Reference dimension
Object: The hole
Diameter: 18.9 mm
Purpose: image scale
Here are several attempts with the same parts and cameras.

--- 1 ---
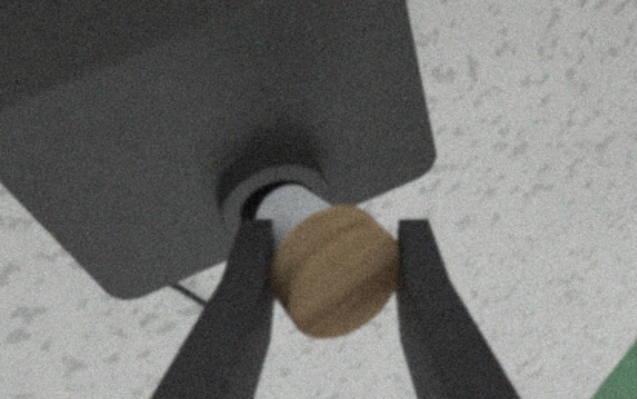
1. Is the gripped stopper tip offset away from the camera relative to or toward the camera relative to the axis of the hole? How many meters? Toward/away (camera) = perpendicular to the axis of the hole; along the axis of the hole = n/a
0.011 m toward

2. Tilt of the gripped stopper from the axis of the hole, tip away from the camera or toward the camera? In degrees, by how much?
10° away
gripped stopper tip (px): [285, 213]
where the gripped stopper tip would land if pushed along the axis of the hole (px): [272, 178]
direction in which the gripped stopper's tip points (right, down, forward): [-0.50, -0.40, 0.77]

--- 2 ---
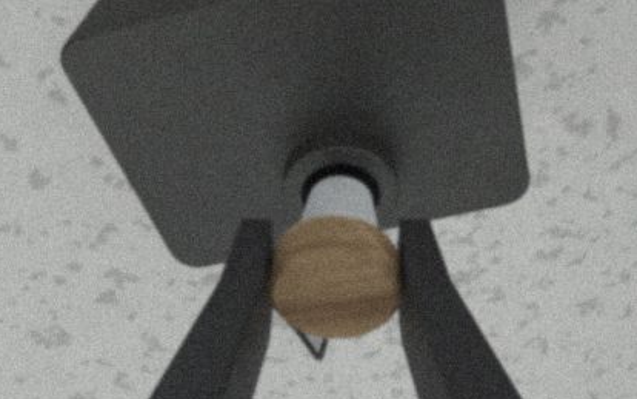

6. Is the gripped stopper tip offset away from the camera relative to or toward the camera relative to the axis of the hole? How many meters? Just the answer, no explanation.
0.004 m toward

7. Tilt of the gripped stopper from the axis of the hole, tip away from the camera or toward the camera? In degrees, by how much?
0°
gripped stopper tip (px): [340, 200]
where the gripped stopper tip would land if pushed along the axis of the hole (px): [340, 182]
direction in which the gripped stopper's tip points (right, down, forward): [0.05, -0.56, 0.83]

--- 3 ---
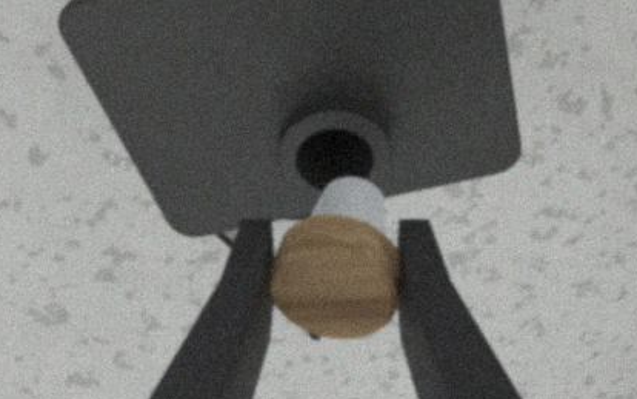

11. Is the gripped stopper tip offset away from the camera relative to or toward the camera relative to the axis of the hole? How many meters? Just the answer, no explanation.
0.002 m away

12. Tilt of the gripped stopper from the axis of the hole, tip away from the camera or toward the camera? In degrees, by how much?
0°
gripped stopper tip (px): [353, 201]
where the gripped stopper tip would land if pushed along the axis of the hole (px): [352, 166]
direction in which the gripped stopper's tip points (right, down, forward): [0.17, -0.55, 0.82]

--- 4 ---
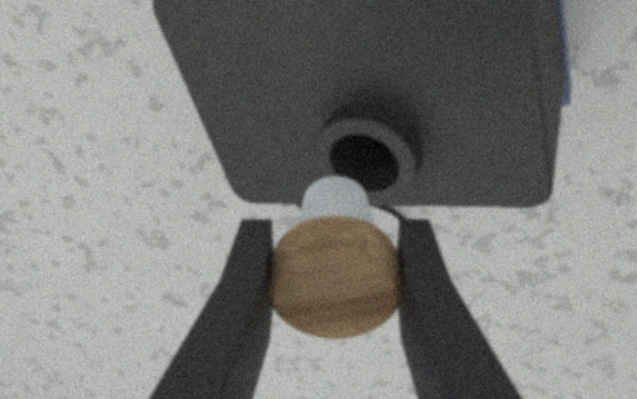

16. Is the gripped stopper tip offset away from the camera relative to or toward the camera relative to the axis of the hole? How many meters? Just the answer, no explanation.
0.007 m toward

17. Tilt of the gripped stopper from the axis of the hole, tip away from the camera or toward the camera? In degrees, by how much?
9° away
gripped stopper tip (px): [335, 200]
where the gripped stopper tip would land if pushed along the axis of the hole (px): [365, 140]
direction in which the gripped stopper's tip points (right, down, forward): [0.00, -0.56, 0.83]

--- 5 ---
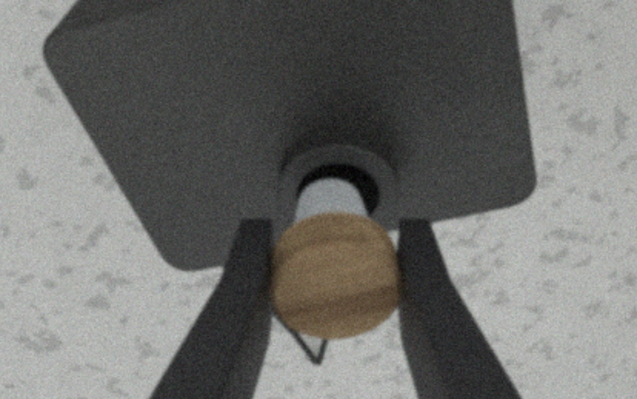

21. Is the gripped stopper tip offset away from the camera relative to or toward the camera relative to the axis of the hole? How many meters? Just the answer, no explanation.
0.002 m away

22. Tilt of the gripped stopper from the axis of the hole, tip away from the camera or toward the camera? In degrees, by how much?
4° away
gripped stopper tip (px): [329, 204]
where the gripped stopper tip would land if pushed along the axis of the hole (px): [329, 202]
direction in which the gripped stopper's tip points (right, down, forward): [-0.05, -0.51, 0.86]
